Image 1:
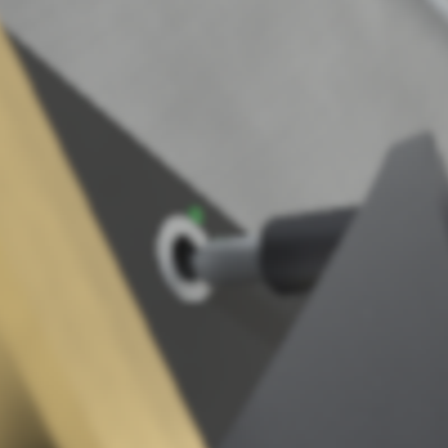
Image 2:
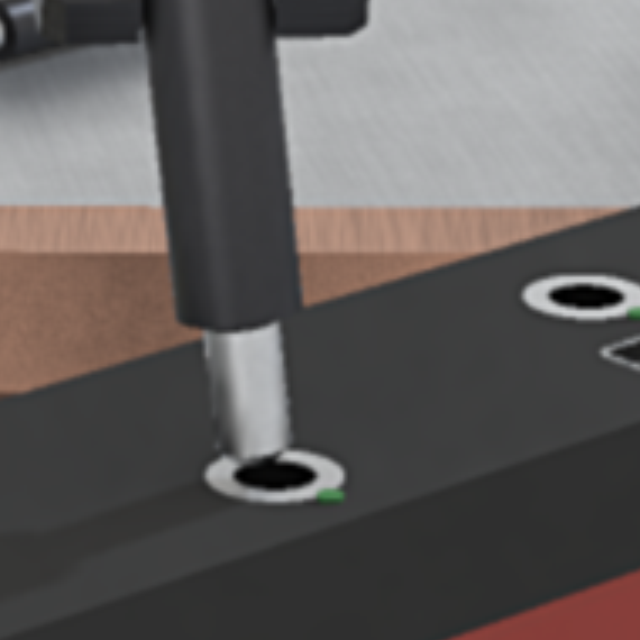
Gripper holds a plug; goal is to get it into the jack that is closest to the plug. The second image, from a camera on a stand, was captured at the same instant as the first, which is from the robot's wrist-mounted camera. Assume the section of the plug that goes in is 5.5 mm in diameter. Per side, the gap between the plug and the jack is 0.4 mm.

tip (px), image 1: (205, 265)
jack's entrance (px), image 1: (186, 258)
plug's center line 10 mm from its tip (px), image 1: (274, 256)
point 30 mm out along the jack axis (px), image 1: (405, 195)
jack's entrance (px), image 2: (274, 476)
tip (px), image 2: (255, 456)
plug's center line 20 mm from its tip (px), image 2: (226, 190)
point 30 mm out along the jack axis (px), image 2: (278, 80)
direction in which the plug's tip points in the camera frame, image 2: [0.11, 0.93, 0.36]
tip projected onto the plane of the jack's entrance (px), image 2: (255, 478)
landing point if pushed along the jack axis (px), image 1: (193, 268)
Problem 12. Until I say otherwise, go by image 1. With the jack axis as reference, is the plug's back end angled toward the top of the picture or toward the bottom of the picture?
down
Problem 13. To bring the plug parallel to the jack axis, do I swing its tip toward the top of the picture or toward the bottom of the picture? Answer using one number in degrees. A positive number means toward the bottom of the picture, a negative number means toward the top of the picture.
+7
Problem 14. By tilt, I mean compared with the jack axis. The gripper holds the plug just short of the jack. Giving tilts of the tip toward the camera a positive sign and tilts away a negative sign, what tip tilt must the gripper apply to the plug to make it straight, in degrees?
+3°
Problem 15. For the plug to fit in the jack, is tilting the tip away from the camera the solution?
No
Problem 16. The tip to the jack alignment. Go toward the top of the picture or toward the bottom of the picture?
up
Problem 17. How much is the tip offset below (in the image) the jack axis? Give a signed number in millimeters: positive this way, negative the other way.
+1.4
